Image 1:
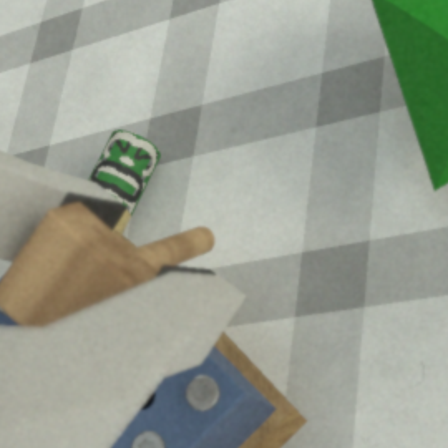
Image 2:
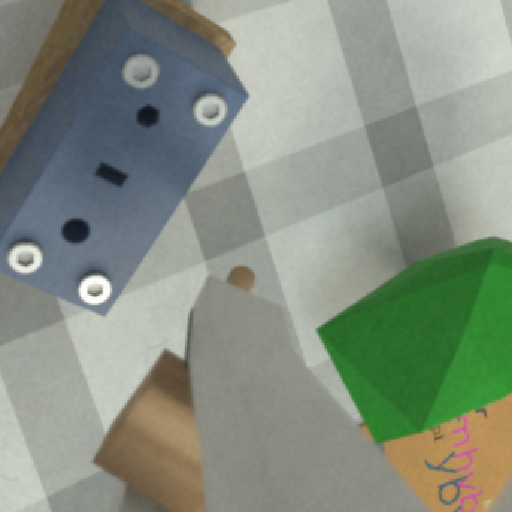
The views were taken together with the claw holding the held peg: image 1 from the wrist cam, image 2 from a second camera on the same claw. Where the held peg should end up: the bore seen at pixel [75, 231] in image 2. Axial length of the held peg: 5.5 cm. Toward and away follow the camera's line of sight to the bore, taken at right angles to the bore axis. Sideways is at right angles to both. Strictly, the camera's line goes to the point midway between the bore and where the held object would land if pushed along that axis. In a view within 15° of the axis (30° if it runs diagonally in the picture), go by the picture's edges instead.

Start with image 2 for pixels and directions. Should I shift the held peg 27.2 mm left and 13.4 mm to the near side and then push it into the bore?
Not yet. Swing the held peg's rear end 21° right and 7° to the far side, pivoting on its tip. Then make that move, and guide it straight in.
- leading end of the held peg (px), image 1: [202, 239]
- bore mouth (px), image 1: [142, 396]
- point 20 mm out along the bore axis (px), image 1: [107, 383]
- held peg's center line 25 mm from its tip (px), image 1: [147, 260]
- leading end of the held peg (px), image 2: [242, 276]
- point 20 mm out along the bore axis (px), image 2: [81, 283]
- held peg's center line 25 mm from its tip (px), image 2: [214, 344]
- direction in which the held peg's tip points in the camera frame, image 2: [0.13, -0.36, 0.92]
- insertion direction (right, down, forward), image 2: [-0.24, -0.40, 0.88]
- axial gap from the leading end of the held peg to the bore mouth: 9.4 mm
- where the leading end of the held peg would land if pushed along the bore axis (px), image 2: [233, 253]
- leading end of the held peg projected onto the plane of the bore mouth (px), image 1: [214, 251]
